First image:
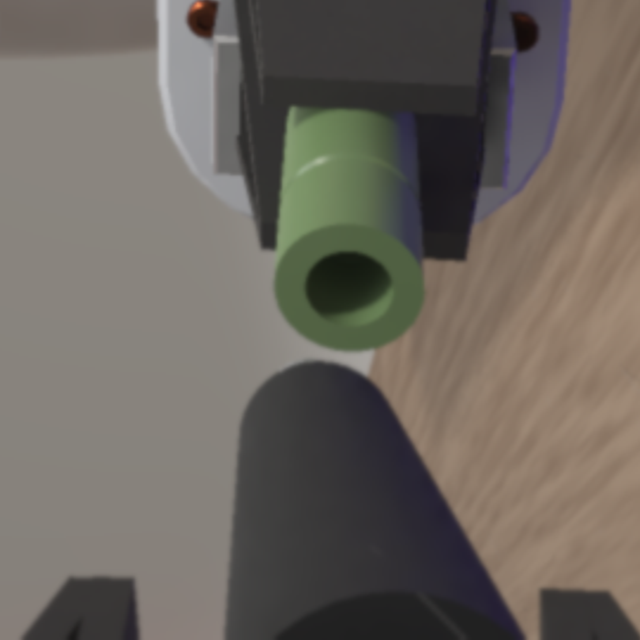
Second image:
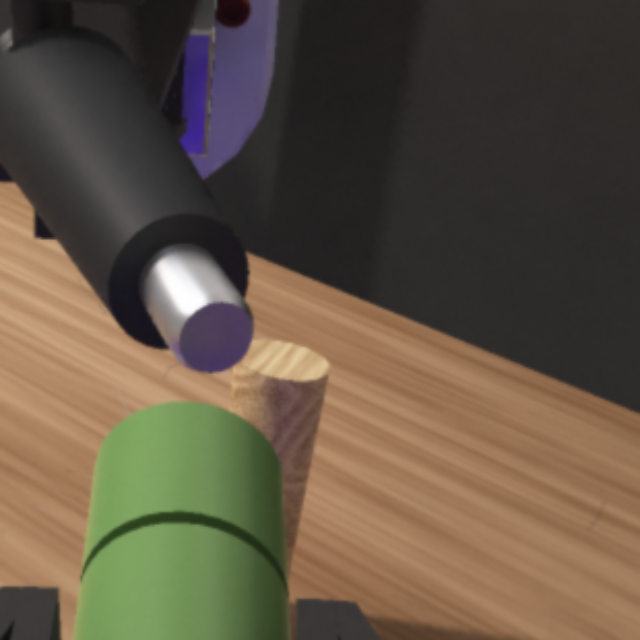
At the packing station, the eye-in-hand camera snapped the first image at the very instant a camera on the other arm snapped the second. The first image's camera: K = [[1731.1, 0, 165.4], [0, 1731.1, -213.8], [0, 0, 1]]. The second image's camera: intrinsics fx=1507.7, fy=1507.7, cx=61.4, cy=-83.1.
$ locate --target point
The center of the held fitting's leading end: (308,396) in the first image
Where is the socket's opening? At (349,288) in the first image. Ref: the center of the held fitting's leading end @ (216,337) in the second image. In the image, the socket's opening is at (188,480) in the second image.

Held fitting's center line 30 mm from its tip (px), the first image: (355,598)
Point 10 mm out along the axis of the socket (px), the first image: (347,374)
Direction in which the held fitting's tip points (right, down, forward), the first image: [0.00, 0.00, 1.00]
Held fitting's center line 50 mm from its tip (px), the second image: (52,91)
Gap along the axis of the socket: 10.6 mm
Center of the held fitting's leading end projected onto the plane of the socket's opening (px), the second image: (214,444)
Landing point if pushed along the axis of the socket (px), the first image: (312,304)

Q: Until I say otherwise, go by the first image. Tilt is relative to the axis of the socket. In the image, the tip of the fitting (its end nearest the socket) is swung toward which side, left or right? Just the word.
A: left

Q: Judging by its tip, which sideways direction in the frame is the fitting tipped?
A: Left

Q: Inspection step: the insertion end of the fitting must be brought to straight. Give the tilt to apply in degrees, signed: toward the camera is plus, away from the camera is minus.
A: 19°

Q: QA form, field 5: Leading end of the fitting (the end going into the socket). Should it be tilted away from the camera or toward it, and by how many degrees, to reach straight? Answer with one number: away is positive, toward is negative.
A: -19°

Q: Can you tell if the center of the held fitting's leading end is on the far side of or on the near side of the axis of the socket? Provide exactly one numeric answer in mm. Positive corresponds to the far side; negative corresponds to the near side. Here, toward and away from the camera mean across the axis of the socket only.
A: 1.6

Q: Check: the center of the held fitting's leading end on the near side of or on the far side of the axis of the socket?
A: Far side

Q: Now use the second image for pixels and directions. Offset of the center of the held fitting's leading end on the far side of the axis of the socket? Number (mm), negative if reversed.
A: -2.7

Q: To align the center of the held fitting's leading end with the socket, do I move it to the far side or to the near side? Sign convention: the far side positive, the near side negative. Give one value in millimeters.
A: 2.7
